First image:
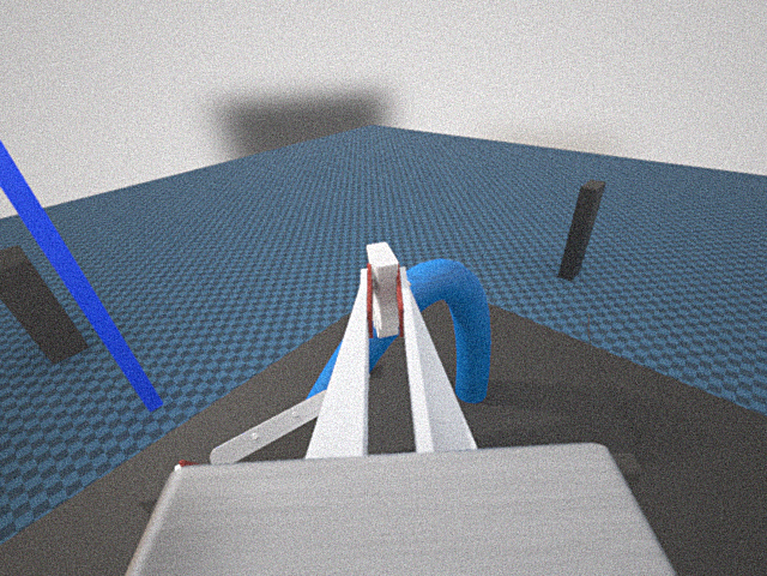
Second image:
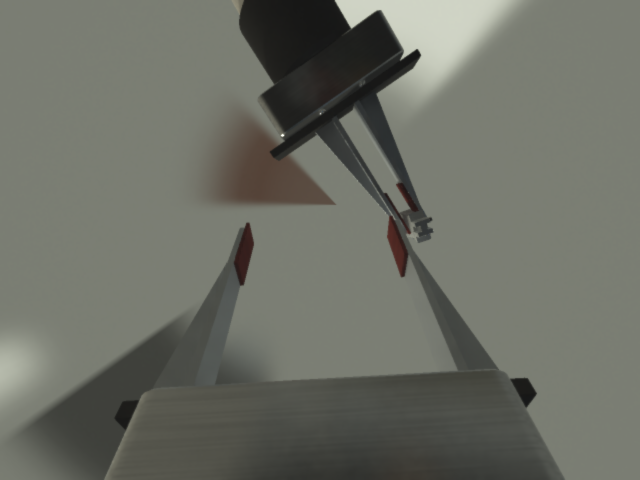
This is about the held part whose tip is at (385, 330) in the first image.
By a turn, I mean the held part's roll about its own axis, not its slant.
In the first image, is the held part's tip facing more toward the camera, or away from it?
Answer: Away
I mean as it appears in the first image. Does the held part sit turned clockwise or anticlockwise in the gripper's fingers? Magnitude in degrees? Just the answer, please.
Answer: Anticlockwise, 13°
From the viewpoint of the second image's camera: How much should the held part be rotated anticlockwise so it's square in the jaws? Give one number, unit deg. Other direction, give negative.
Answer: 13
